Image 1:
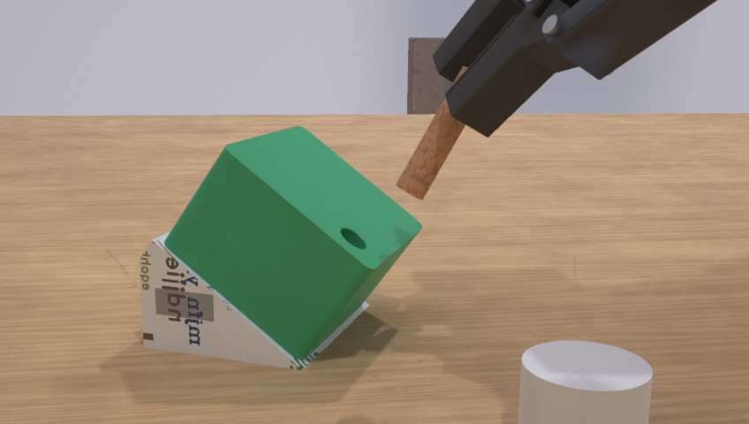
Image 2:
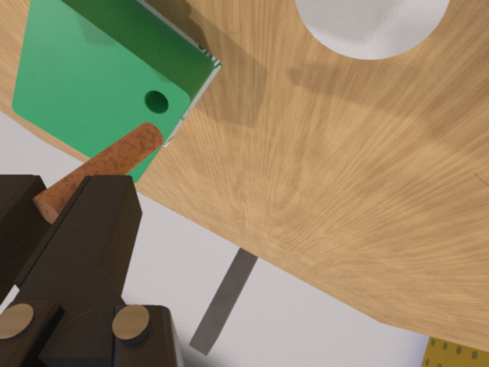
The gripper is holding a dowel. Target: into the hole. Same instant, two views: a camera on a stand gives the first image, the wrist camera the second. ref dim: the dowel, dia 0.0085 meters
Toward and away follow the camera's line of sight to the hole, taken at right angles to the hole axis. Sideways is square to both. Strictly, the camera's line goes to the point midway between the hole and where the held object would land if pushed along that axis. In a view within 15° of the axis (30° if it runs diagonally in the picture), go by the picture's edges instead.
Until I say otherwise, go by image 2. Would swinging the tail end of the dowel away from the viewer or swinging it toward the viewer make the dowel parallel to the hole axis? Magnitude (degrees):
10° toward
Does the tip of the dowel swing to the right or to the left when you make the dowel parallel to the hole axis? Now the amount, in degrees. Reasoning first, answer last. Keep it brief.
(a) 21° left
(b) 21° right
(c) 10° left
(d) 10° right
Tip at (151,134)
30 mm back along its center line: (72,194)
If it were straight, that would be at (99,200)
The difference has a component of 25.1 px to the left
At about 4.64 px/mm, that's 25.1 / 4.64 = 5.4 mm
Its tail end leans asin(5.4 / 30) = 10° that way, so its tip points to the right
Final answer: c
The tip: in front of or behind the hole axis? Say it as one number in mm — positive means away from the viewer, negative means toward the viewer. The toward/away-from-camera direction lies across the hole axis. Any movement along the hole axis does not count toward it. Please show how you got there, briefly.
Image 2: tip at (151,134), hole at (156,102)
Image 1: tip at (409,192), hole at (353,238)
Let g be the gap along the axis, d the offset away from image 2's camera, and s the offset to the right in image 2
s ≈ 5.4 mm
In image 2 it looks 8.2 mm out along the axis: 0.57 g + 0.82 d - 0.03 s = 8.2
In image 1 it looks 19.1 mm out along the axis: 0.92 g + 0.1 d - 0.38 s = 19.1
Solving: g = 23.7 mm, d = -6.3 mm
Final answer: -6.3
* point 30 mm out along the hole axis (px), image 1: (413,158)
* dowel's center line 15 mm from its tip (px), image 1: (436,144)
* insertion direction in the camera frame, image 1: [-0.56, 0.75, 0.35]
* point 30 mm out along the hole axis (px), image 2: (117,145)
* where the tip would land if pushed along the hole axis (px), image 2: (177,102)
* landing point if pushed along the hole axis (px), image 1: (361,255)
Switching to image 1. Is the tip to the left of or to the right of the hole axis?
right
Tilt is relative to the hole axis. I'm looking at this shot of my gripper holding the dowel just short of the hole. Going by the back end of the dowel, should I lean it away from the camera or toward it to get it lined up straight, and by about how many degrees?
Toward the camera, 13°
